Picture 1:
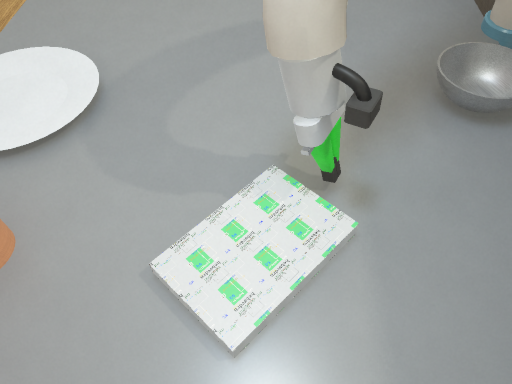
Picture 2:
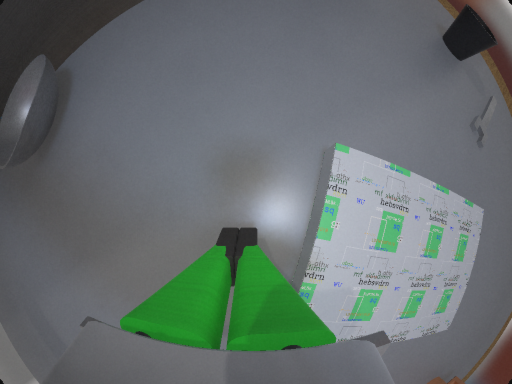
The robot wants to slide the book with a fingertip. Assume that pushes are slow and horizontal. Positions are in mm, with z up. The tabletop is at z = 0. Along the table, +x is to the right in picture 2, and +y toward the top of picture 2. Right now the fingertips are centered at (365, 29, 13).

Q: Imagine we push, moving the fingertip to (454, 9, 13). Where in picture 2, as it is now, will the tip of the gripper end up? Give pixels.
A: (374, 263)

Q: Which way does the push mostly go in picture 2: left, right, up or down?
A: right

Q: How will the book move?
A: It slides along with almost no turn.

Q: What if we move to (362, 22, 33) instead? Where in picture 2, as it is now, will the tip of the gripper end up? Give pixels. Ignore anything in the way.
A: (230, 262)

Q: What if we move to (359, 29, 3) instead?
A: (230, 237)
